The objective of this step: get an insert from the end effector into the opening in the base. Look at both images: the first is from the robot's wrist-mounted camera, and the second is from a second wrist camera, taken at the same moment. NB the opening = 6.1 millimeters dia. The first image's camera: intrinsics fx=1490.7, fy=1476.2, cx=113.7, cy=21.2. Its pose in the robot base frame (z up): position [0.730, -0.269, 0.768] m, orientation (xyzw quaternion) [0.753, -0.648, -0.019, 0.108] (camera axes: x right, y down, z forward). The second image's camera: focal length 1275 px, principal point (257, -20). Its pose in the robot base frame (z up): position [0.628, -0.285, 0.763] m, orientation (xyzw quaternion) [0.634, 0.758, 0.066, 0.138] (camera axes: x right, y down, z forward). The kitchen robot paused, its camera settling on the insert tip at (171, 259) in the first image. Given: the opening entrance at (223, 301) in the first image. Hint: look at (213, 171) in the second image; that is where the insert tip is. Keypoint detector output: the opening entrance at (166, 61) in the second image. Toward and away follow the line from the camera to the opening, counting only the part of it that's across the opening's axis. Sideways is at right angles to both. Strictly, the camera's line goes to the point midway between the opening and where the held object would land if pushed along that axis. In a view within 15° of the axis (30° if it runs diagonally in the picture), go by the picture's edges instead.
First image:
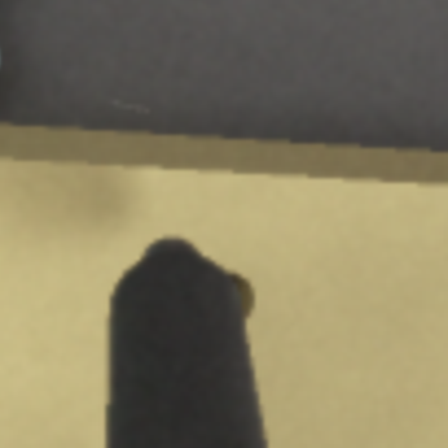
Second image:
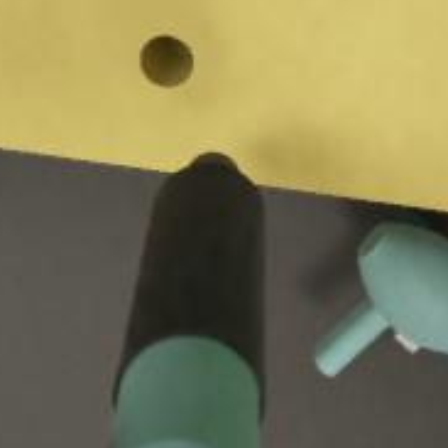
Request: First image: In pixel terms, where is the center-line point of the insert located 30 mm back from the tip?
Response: (184, 422)
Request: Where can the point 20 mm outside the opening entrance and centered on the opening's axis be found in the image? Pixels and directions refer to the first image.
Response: (266, 387)
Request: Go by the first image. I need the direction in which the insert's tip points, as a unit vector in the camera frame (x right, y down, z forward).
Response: [0.01, -0.23, 0.97]
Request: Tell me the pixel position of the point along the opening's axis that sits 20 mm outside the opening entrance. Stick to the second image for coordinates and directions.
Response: (127, 131)
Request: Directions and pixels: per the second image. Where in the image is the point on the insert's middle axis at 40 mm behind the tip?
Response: (191, 374)
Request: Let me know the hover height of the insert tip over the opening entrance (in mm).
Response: 10.1 mm
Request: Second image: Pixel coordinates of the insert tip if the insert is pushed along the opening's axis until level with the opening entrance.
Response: (227, 134)
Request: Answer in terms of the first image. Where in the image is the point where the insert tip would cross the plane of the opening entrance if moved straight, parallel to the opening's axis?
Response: (155, 223)
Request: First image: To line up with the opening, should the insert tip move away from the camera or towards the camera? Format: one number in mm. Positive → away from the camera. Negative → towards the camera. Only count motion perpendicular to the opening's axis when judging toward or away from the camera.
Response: +10.4
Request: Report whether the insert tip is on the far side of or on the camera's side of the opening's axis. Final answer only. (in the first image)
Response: Camera's side
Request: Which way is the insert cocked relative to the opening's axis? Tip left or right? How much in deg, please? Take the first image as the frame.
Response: Right, 7.3°
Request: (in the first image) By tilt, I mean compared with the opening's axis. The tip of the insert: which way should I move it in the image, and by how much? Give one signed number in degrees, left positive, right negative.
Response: 7.3°
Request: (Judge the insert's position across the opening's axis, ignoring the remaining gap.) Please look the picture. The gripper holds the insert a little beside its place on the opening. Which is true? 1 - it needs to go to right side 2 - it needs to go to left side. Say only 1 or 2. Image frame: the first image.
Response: 1
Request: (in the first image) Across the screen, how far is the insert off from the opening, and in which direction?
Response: 2.8 mm to the left
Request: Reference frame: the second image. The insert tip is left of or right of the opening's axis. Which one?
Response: Right
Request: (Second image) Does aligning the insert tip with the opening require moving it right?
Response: No
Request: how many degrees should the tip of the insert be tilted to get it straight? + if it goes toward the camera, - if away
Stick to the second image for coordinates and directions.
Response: +5.2°
